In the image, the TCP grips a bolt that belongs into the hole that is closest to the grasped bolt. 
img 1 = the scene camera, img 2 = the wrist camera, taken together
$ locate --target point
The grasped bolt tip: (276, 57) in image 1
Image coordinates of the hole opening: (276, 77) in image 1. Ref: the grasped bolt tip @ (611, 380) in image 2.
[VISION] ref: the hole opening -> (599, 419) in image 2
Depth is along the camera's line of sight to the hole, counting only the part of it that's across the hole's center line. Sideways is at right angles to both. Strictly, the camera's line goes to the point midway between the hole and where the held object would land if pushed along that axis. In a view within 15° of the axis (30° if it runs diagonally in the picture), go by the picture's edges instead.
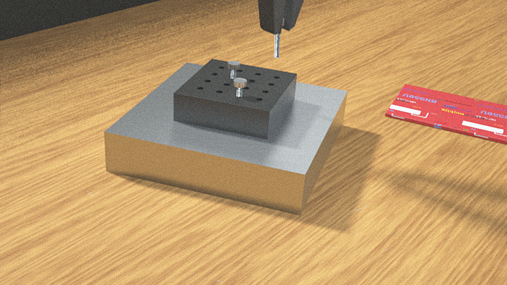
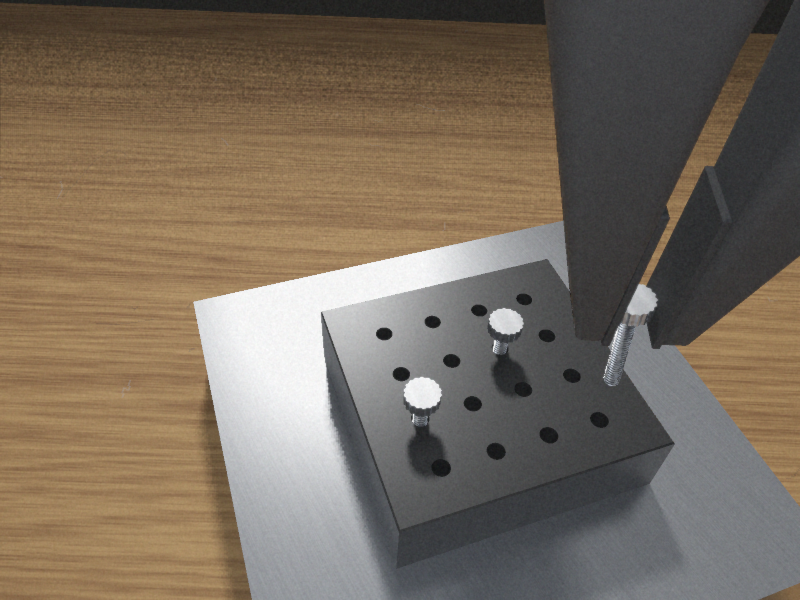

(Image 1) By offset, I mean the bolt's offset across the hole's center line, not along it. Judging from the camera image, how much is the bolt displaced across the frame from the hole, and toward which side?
1 mm toward the left
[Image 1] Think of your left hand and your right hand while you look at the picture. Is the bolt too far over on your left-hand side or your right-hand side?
It's too far over on the left-hand side.
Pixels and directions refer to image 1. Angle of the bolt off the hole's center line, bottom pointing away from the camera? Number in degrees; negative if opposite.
+5.3
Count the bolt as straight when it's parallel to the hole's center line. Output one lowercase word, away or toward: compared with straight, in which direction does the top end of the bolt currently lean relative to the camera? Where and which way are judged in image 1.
toward
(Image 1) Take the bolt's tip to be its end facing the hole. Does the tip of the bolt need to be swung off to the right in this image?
No.
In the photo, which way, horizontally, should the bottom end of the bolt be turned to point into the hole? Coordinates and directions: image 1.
Left
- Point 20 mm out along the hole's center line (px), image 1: (279, 44)
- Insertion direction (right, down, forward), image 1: [-0.06, 0.88, 0.47]
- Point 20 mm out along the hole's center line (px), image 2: (627, 359)
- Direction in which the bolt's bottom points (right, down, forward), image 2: [0.07, 0.66, 0.75]
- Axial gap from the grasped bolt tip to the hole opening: 12 mm
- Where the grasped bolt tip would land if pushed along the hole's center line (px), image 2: (595, 416)
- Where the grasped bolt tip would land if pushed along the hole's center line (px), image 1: (274, 77)
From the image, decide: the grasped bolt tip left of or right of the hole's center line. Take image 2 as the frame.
Left
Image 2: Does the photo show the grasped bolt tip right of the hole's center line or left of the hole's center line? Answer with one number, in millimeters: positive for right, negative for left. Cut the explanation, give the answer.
-1
